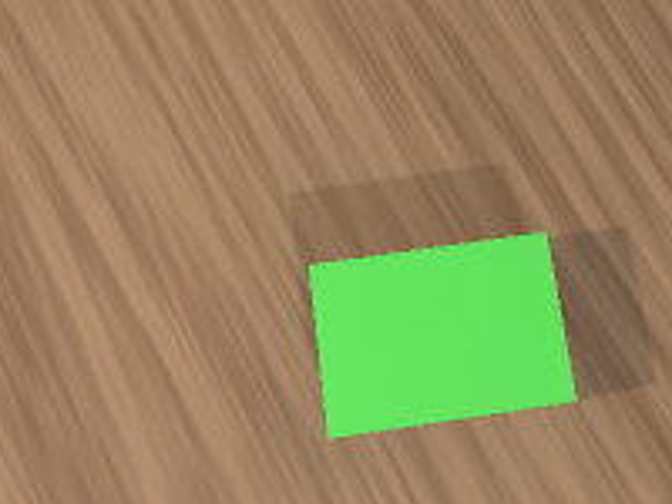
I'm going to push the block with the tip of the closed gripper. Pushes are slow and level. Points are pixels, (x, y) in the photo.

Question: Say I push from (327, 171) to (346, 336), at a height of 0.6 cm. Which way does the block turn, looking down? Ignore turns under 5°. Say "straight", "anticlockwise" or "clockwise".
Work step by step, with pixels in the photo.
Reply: In the photo, it goes mostly down.
The center of mass is at (439, 336).
The push's line passes left of the center of mass.
Pushing down, left of the center of mass, turns it counterclockwise.
Answer: anticlockwise
